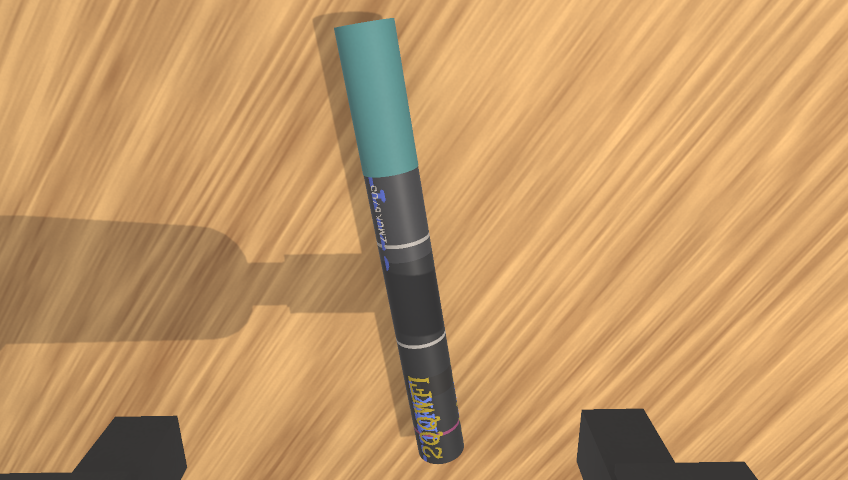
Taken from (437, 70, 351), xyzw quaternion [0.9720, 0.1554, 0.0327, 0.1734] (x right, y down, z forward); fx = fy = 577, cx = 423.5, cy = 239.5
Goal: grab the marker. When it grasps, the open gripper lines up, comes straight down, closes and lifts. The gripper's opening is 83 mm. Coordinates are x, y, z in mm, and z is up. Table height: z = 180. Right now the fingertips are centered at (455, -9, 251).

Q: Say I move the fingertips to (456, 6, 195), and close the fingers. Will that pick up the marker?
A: No
